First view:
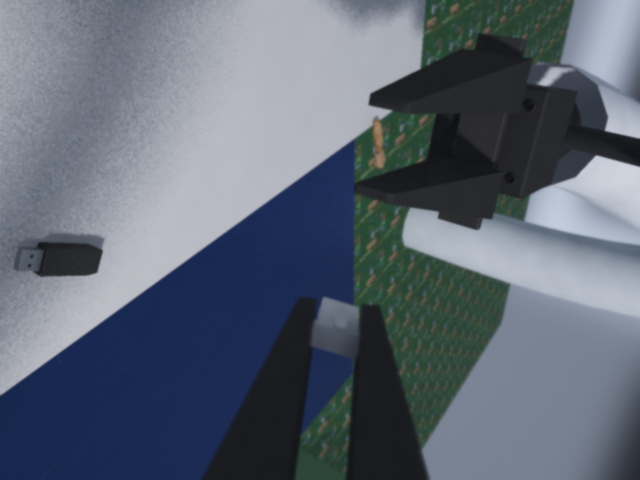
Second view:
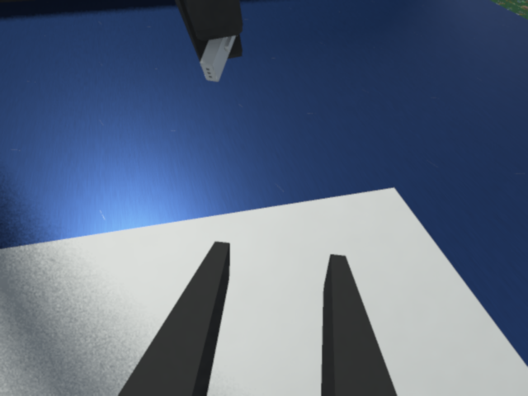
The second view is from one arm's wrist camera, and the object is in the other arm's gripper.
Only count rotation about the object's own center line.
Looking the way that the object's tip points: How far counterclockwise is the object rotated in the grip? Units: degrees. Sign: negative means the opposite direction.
-11
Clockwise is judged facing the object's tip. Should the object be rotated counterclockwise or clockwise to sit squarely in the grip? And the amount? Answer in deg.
Clockwise, 11°
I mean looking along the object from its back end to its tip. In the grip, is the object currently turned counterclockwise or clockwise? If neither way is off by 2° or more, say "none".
Clockwise
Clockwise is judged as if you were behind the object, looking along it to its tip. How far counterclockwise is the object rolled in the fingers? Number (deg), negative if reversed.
-11
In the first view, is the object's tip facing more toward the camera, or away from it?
Away
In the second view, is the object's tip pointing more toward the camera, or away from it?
Toward
